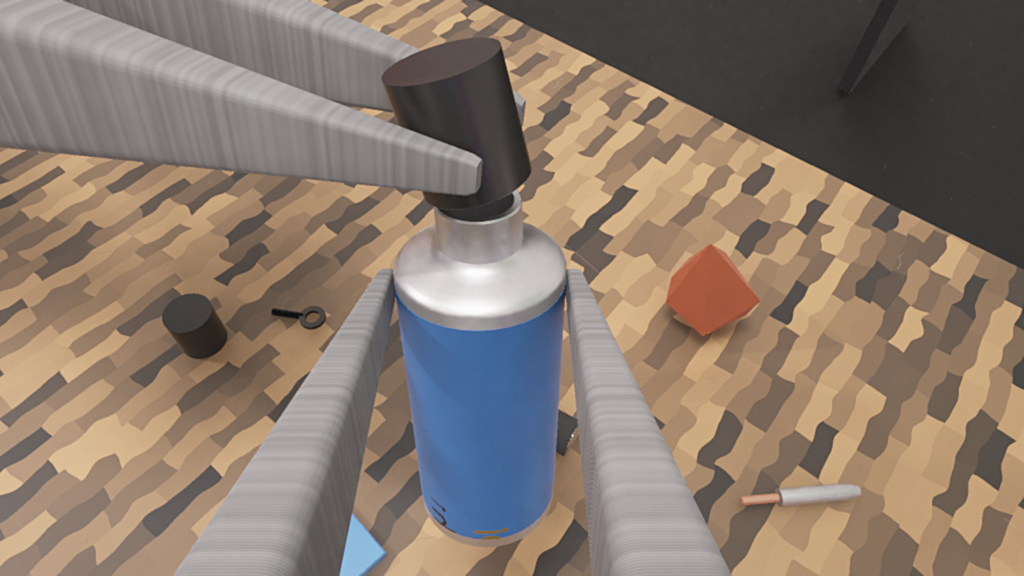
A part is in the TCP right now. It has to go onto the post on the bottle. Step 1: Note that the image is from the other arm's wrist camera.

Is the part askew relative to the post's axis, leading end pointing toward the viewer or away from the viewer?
toward
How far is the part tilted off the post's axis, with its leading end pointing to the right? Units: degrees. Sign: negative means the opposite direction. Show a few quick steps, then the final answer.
Leading end at (477, 180)
20 mm back along its center line: (449, 90)
If it were straight, that would be at (474, 88)
The difference has a component of 24.6 px to the left
At about 5.2 px/mm, that's 24.6 / 5.2 = 4.7 mm
Its rear end leans asin(4.7 / 20) = 14° that way, so its leading end points to the right
Answer: 14
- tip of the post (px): (477, 199)
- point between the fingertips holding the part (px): (502, 143)
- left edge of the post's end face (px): (433, 200)
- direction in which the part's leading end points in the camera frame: [0.24, 0.79, 0.56]
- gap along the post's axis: 4.5 mm
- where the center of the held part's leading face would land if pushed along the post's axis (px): (478, 199)
